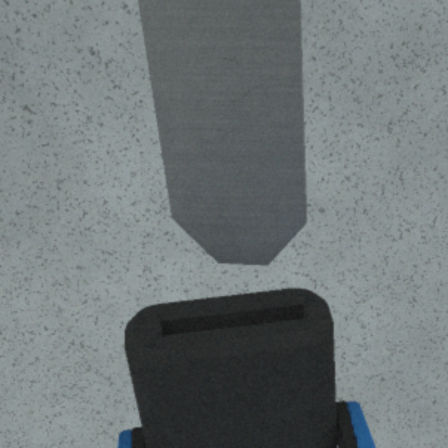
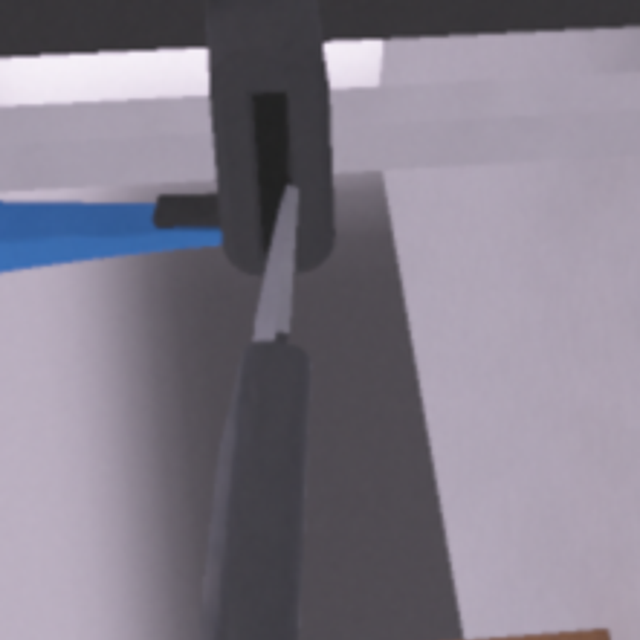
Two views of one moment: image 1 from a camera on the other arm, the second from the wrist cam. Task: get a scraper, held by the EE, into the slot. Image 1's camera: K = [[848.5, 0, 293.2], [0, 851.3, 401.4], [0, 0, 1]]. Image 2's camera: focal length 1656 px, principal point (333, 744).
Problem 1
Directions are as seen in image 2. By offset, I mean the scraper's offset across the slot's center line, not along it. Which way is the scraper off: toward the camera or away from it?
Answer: Away from the camera, 2.6 mm.

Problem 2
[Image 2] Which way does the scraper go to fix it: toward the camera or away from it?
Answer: Toward the camera, 2.6 mm.

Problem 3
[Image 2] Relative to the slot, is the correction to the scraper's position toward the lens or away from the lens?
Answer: Toward the lens

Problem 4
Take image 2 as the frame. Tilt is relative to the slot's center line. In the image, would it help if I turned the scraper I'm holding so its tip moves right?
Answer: No

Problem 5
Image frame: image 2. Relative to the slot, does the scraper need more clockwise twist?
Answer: No.

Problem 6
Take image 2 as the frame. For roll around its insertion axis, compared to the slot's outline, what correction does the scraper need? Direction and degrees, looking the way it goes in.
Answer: Counterclockwise 16°

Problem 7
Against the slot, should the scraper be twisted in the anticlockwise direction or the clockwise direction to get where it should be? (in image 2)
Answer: anticlockwise
